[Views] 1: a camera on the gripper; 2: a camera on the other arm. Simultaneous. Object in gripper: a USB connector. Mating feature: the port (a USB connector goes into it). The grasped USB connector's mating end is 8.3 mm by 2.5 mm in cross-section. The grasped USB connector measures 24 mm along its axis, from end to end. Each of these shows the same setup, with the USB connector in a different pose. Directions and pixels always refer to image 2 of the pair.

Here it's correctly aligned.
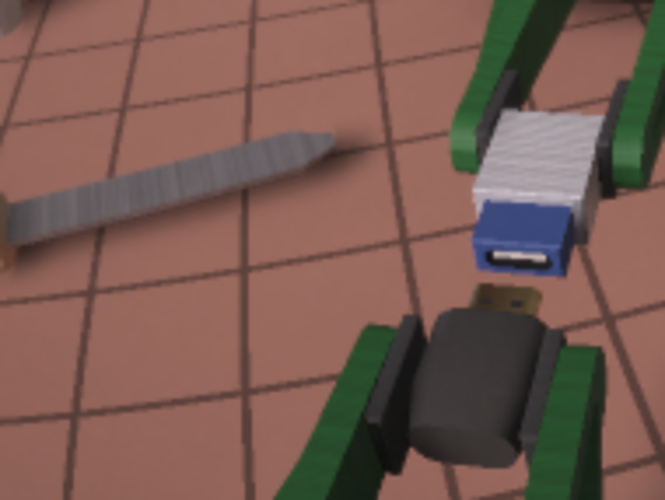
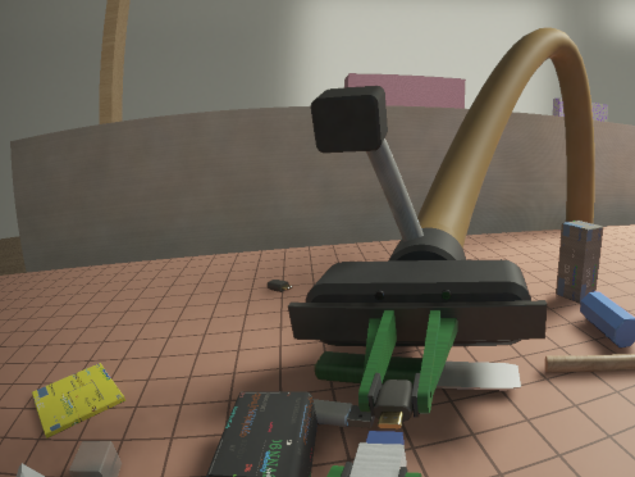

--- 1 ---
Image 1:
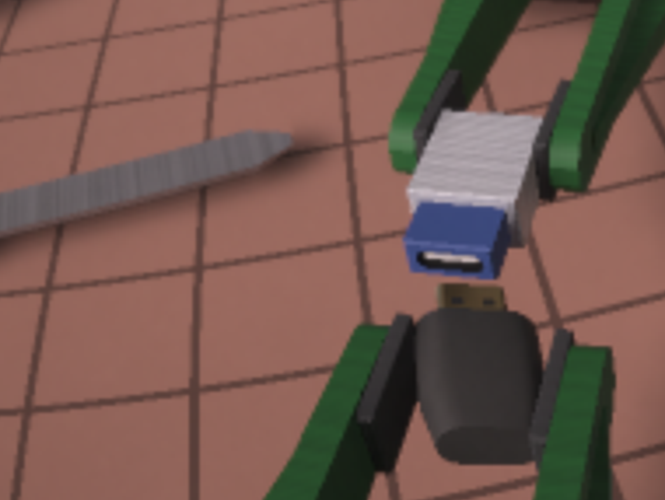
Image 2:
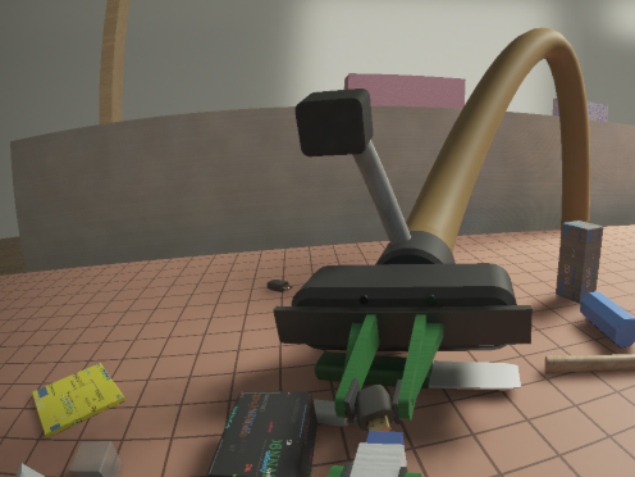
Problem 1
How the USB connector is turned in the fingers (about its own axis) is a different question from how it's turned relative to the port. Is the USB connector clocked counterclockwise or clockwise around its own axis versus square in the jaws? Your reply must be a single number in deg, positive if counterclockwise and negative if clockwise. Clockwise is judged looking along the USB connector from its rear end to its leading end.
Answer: -13.8
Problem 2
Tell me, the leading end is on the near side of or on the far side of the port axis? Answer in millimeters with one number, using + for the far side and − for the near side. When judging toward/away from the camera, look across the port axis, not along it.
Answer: 2.0
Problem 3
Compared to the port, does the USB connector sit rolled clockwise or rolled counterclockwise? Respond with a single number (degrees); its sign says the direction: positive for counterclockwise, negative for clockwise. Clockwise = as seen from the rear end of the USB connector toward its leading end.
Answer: -13.8
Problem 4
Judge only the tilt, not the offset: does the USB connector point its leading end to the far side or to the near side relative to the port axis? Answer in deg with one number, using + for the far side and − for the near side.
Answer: -6.0
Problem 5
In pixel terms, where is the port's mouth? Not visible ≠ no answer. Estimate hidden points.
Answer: (386, 436)
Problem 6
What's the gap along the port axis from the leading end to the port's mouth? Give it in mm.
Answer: 3.4 mm

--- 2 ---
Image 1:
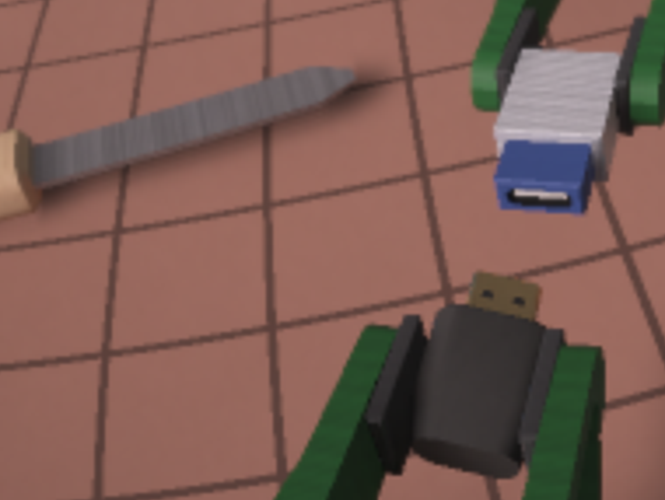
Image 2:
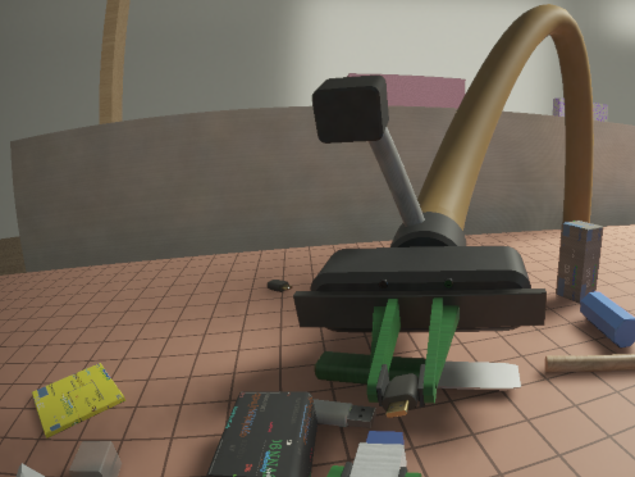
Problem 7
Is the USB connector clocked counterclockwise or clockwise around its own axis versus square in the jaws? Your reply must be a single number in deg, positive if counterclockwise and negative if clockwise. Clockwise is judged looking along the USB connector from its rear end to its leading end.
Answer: -13.1
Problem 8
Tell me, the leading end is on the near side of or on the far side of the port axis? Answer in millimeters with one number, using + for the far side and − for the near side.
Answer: 0.5
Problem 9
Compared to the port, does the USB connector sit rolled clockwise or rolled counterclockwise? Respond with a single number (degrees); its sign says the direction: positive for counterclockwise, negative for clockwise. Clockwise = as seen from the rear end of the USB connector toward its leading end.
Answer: -13.1
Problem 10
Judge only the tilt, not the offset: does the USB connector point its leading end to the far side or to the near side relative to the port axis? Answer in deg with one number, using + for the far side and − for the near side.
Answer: -4.9
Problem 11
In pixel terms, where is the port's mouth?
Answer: (386, 436)
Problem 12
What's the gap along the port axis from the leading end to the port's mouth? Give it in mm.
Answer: 13.7 mm

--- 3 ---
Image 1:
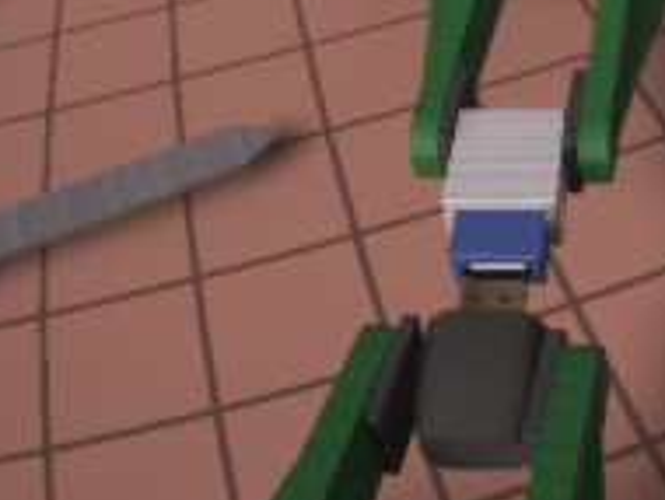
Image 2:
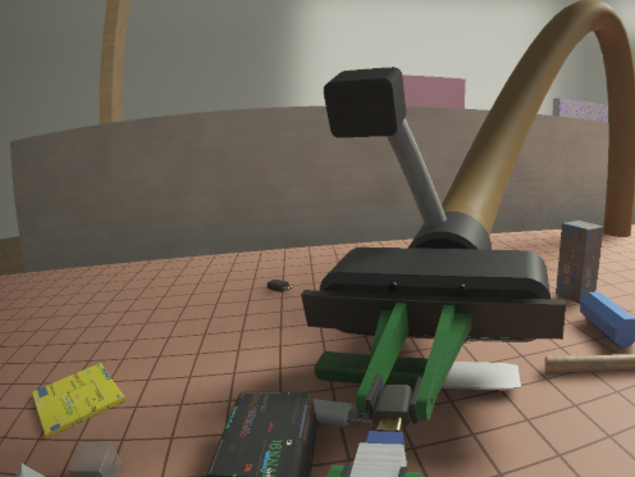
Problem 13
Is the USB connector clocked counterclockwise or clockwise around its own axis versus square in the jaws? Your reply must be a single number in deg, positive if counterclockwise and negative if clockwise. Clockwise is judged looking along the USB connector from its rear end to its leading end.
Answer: -0.3
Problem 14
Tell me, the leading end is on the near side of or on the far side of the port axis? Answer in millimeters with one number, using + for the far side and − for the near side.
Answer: -0.1
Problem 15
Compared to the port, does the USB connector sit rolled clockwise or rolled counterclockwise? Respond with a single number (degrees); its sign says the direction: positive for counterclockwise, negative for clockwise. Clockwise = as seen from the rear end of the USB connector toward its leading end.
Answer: 0.0
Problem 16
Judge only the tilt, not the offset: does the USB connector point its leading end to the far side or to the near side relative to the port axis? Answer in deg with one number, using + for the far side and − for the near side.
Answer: -0.1
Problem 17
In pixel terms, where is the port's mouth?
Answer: (386, 436)
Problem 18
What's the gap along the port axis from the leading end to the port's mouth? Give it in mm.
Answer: 2.3 mm
